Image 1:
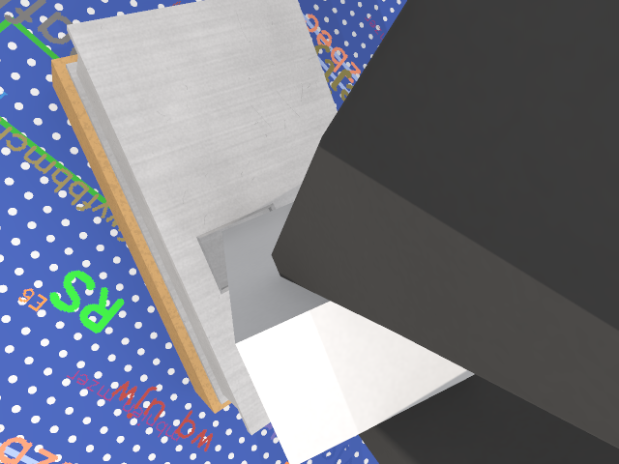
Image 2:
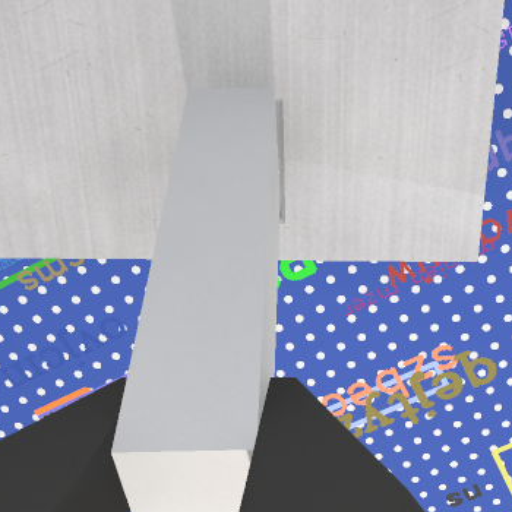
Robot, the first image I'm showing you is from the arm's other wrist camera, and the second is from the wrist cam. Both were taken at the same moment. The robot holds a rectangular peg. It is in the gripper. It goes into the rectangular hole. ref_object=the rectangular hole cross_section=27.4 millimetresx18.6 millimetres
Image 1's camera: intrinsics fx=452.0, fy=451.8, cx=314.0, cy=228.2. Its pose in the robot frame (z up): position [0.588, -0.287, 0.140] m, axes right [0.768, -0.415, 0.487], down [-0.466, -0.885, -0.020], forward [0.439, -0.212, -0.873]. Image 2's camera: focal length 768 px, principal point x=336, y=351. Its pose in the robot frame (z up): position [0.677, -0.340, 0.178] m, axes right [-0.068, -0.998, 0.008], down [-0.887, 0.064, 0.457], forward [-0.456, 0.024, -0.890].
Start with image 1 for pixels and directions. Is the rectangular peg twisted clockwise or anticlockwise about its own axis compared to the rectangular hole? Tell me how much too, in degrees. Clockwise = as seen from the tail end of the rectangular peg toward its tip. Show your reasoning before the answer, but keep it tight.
Across its tip, its midline runs from x=233, y=256 to x=308, y=224
Matched to the rectangular hole, that would run from x=232, y=256 to x=308, y=225
So it's rolled about 1° anticlockwise
Final answer: 1° anticlockwise
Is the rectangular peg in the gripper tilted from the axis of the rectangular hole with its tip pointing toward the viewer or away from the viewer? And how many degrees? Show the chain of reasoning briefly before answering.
Tip at x=271, y=240
50 mm back along its center line: x=298, y=276
If it were straight, that would be at x=357, y=241
The difference has a component of 52.0 px toward the viewer
At about 3.74 px/mm, that's 52.0 / 3.74 = 13.9 mm
Its tail end leans asin(13.9 / 50) = 16° that way, so its tip points away from the viewer
Final answer: 16° away
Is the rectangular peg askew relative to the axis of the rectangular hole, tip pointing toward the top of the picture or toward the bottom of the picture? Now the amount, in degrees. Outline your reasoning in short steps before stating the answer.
Tip at x=271, y=240
50 mm back along its center line: x=298, y=276
If it were straight, that would be at x=357, y=241
The difference has a component of 35.9 px toward the bottom of the picture
At about 4.37 px/mm, that's 35.9 / 4.37 = 8.2 mm
Its tail end leans asin(8.2 / 50) = 9° that way, so its tip points toward the top of the picture
Final answer: 9° up
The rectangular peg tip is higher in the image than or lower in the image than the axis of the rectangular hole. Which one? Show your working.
Tip at x=271, y=240, rectangular hole at x=248, y=247
Gap along the axis ≈ 7.1 mm
Pushed straight in, it lands at x=263, y=240
Its miss has a component of 7.1 px toward the top of the picture
Scale that way ≈ 2.93 px/mm
Offset = 7.1 / 2.93 = 2.4 mm
Final answer: higher
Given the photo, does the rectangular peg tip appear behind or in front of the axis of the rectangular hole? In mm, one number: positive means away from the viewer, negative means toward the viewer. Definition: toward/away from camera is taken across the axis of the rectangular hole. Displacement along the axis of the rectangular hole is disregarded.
5.4
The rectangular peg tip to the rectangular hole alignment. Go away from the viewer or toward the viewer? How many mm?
5.4 mm toward
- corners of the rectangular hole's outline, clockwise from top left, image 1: x=200, y=238, x=272, y=206, x=291, y=255, x=222, y=290
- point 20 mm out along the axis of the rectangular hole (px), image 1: x=272, y=248
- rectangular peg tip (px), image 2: x=236, y=144
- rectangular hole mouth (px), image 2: x=240, y=163
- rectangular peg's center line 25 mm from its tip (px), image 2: x=229, y=210
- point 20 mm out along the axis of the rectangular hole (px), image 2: x=231, y=185
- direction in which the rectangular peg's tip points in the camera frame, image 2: [-0.03, -0.72, 0.69]
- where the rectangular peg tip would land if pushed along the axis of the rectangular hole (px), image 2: x=240, y=138
